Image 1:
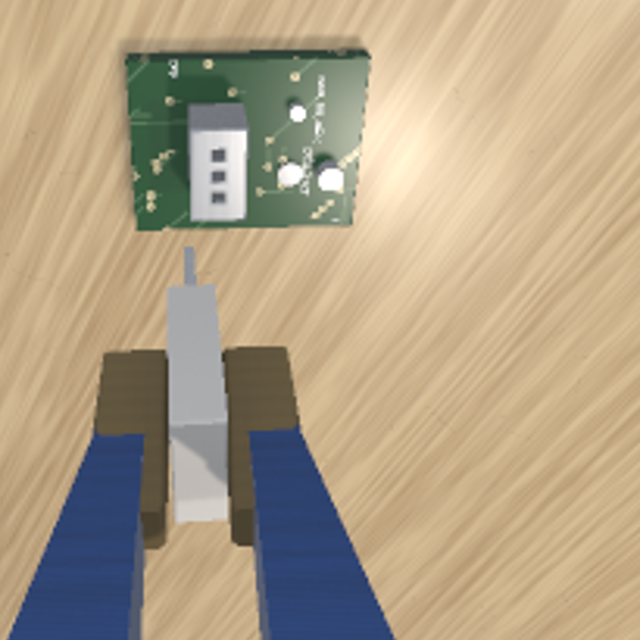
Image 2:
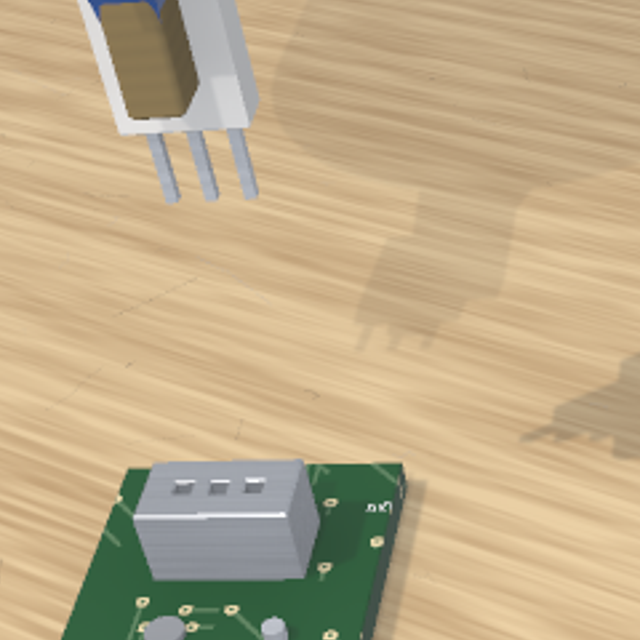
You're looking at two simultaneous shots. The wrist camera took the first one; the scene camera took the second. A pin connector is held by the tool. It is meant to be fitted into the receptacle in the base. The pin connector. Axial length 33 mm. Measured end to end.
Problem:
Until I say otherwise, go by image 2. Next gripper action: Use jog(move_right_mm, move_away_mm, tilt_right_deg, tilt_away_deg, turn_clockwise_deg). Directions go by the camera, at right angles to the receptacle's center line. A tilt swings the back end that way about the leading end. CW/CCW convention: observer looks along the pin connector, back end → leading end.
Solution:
jog(-9.9, -2.9, 0, 1, 1)
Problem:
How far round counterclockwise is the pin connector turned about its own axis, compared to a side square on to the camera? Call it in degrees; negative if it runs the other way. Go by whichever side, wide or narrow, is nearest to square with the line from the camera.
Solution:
-21
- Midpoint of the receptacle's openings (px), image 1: (218, 177)
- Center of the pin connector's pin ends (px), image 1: (189, 278)
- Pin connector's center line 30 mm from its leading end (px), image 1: (198, 451)
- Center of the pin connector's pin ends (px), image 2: (212, 197)
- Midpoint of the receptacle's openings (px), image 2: (217, 486)
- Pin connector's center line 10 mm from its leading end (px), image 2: (193, 128)
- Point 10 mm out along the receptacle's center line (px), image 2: (200, 431)
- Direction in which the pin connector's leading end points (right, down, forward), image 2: [0.13, 0.71, 0.69]
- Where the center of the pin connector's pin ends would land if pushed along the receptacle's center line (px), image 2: (283, 454)
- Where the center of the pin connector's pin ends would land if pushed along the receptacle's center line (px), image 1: (186, 143)
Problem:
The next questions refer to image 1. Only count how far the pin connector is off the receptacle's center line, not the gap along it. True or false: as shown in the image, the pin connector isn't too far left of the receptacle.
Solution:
False
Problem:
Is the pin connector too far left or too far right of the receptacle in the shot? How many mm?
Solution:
Left, 6.1 mm
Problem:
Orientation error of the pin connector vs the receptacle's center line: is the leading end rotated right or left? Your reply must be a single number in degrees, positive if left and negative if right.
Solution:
1
